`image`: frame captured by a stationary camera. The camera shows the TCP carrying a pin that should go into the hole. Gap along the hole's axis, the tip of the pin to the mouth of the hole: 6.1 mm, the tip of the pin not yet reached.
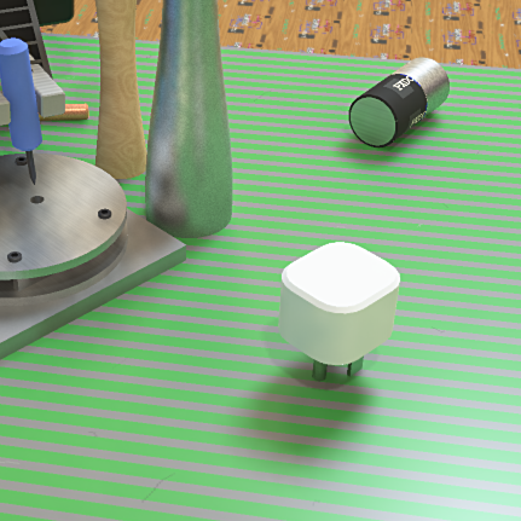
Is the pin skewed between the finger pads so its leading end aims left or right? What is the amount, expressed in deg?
6° right

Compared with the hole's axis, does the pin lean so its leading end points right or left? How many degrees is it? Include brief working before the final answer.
Leading end at (34, 184)
50 mm back along its center line: (14, 66)
If it were straight, that would be at (23, 66)
The difference has a component of 9.1 px left
At about 2.79 px/mm, that's 9.1 / 2.79 = 3.3 mm
Its rear end leans asin(3.3 / 50) = 4° that way, so its leading end points right
So: 4° right

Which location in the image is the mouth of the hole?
(37, 199)

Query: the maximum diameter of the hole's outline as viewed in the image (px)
14

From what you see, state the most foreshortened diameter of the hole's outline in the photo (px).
8

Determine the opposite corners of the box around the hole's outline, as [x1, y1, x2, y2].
[29, 195, 44, 203]

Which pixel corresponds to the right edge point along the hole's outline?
(44, 199)

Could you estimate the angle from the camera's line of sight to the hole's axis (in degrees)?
58

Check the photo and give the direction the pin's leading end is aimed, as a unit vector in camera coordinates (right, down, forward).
[0.07, 0.81, 0.59]

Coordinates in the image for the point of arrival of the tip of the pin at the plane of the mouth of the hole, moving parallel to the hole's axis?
(35, 198)
